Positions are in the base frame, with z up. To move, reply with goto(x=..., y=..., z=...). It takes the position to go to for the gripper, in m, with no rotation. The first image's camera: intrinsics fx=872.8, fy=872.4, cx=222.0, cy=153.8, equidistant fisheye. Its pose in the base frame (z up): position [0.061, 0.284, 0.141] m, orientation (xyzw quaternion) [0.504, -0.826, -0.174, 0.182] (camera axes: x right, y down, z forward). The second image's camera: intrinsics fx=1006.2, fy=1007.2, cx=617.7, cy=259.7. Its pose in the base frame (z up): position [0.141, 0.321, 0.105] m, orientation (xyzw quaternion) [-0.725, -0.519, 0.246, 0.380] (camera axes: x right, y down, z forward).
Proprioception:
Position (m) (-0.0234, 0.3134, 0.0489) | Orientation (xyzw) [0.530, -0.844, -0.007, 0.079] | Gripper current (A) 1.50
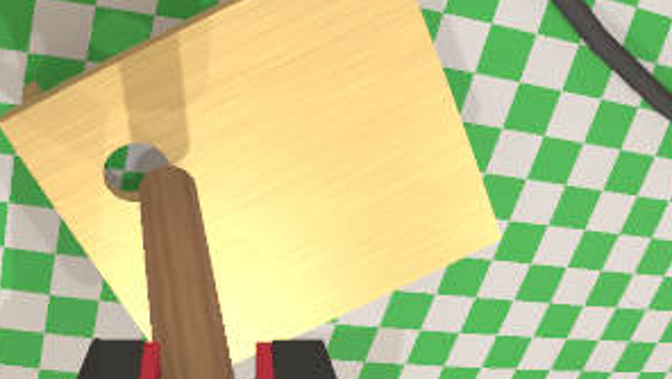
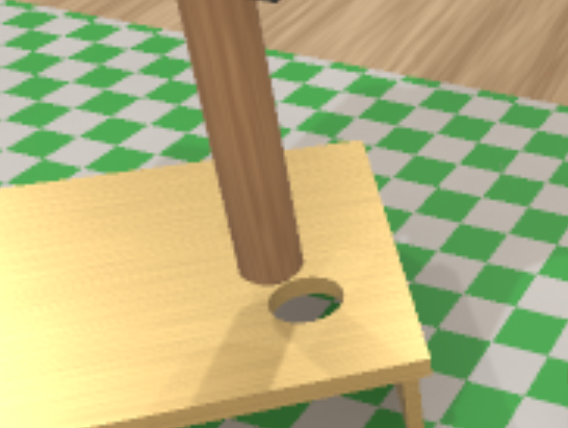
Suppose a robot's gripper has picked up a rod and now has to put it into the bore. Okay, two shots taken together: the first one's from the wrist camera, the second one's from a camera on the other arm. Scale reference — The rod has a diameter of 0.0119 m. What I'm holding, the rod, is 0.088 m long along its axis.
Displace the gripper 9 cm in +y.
goto(x=-0.0234, y=0.4034, z=0.0489)

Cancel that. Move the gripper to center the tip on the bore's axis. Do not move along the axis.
goto(x=-0.0202, y=0.3185, z=0.0489)
